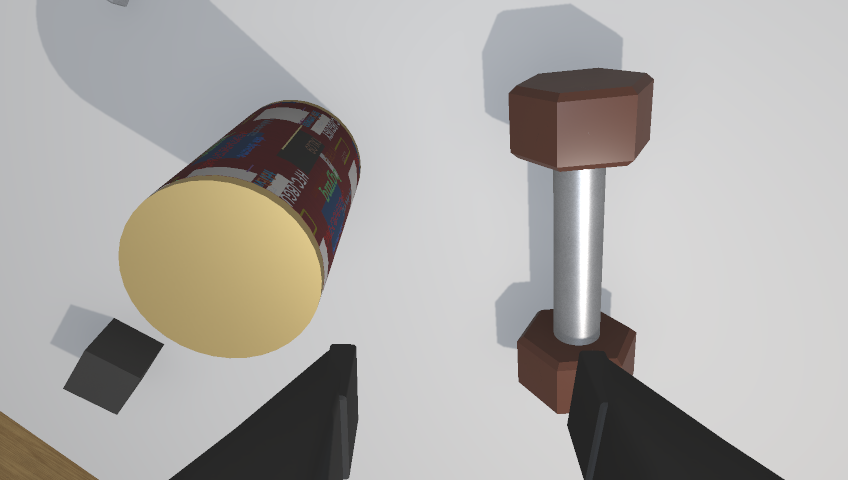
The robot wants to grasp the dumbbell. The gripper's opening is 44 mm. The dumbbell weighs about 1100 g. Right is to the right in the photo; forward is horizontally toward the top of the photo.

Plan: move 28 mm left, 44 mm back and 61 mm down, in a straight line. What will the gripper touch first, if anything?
Nothing

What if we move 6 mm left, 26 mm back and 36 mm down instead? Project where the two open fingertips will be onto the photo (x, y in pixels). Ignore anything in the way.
(352, 374) and (510, 378)

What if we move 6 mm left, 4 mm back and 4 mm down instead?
(333, 386) and (538, 391)

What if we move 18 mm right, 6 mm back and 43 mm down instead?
(442, 302) and (601, 306)
